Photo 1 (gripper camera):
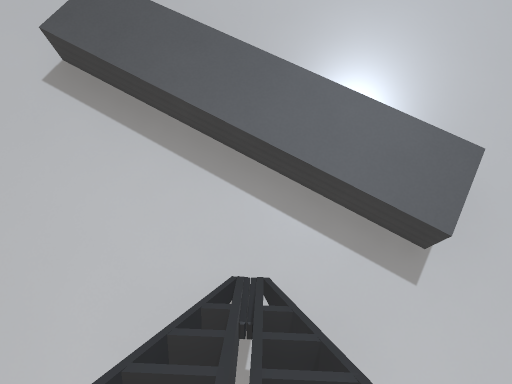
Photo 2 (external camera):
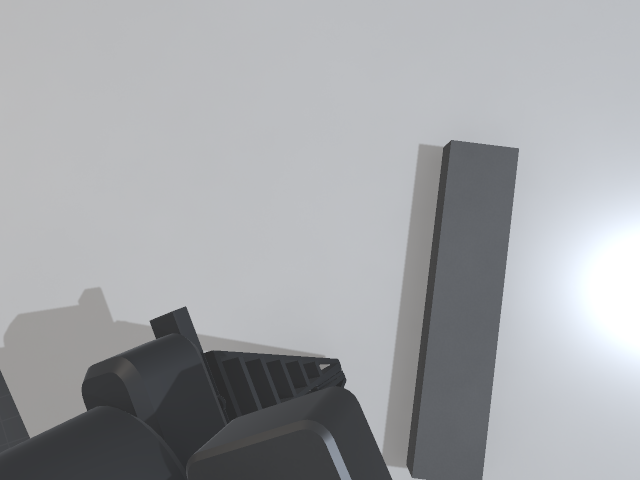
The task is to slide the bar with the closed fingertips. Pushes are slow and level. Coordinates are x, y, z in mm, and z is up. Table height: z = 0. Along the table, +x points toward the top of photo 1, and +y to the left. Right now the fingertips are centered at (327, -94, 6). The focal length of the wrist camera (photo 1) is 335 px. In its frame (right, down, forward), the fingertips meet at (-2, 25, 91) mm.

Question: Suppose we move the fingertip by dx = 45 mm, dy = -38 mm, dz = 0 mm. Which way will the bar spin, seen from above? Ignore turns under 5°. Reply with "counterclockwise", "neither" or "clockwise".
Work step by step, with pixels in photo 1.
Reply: The push goes from (250, 284) to (368, 140).
In photo 1, it goes mostly up.
The center of mass is at (242, 97).
The push's line passes right of the center of mass.
Pushing up, right of the center of mass, turns it counterclockwise.
Answer: counterclockwise
